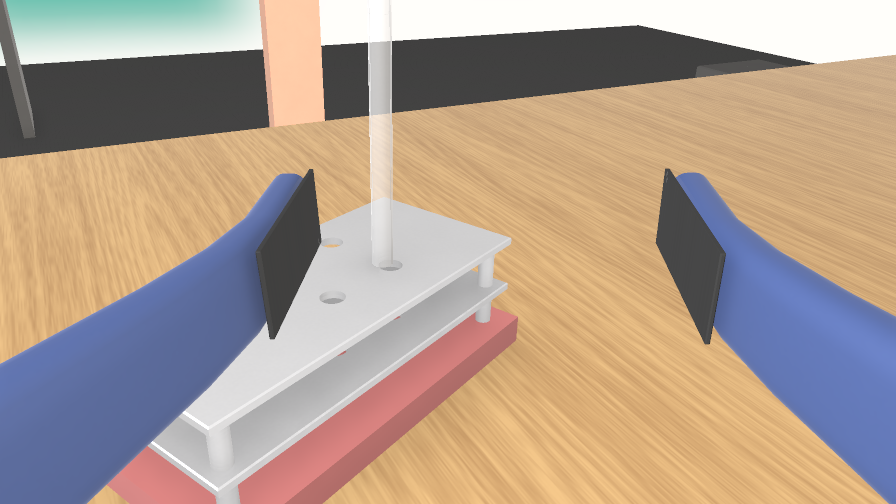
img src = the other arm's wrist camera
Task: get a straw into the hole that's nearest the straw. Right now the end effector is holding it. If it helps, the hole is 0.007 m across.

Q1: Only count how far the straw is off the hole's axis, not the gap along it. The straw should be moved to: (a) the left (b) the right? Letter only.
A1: b
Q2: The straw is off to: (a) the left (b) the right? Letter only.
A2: a
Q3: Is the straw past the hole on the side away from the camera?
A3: Yes
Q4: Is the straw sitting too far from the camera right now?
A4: Yes
